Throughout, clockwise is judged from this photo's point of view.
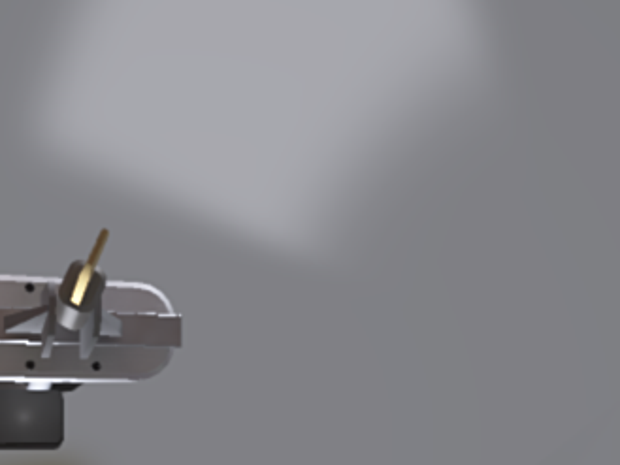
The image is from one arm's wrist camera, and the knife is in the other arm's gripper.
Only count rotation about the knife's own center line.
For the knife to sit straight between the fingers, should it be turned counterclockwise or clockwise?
counterclockwise
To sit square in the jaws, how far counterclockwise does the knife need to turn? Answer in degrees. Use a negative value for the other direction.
24.7
